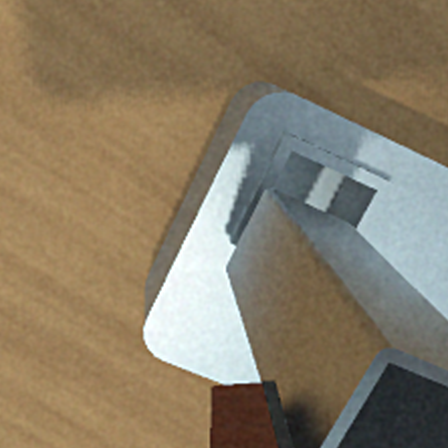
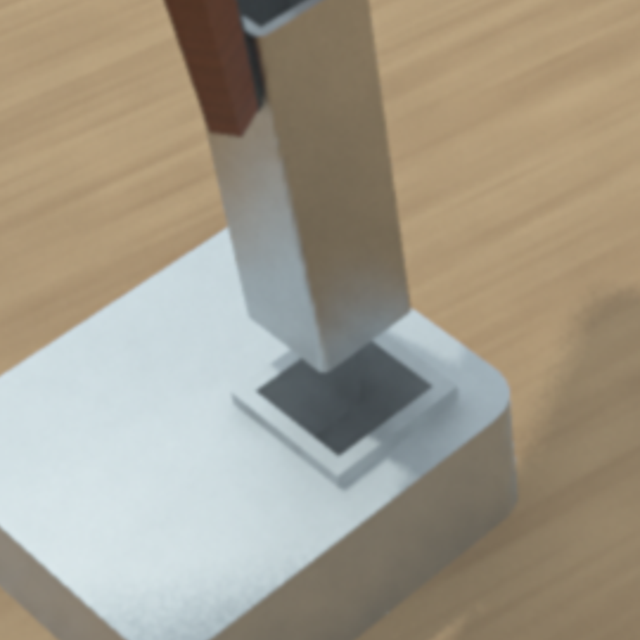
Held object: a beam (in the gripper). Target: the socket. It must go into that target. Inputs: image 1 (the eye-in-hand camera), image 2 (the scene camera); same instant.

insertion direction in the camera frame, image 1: [-0.04, -0.29, 0.95]
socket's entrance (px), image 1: (312, 213)
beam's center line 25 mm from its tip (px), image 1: (318, 296)
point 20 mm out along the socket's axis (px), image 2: (329, 304)
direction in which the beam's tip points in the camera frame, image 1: [-0.04, -0.30, 0.95]
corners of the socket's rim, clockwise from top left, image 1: (291, 150), (377, 190), (331, 273), (247, 237)
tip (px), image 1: (288, 248)
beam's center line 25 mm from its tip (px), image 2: (309, 199)
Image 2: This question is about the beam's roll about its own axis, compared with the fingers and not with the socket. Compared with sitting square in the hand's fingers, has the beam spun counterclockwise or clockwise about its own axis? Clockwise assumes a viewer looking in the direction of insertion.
clockwise
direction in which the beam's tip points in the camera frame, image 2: [0.00, 0.62, 0.79]
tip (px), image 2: (329, 311)
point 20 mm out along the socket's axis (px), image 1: (337, 242)
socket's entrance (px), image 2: (344, 388)
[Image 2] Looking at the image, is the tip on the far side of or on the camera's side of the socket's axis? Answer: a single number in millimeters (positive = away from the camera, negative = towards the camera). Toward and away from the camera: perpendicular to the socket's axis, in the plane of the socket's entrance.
+8
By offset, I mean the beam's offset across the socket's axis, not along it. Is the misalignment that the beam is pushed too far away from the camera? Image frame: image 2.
Yes
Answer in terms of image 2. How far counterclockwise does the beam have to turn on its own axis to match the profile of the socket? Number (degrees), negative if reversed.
0
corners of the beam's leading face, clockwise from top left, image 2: (243, 313), (335, 251), (415, 309), (324, 374)
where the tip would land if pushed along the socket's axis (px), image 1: (278, 233)
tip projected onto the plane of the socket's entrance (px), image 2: (337, 352)
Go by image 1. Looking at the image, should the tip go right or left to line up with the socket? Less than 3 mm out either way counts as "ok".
right
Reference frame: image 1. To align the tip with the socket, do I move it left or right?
right
